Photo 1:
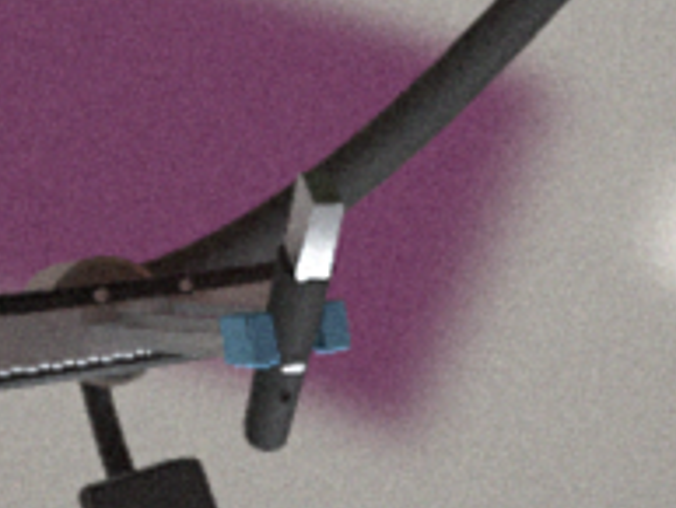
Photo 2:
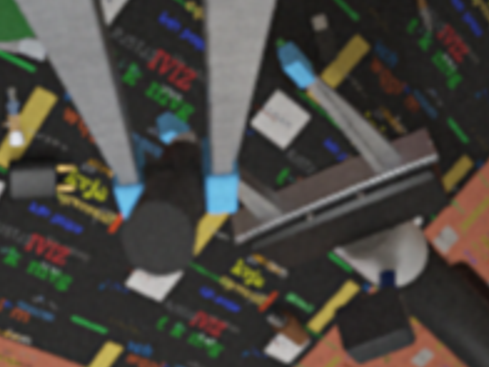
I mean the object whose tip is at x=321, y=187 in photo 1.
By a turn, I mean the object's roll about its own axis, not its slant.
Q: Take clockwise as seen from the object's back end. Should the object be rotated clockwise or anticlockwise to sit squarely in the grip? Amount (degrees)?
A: 13.0 degrees clockwise
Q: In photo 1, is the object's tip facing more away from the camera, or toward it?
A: toward
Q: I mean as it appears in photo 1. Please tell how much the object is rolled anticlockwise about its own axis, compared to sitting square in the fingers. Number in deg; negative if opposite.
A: -13.0
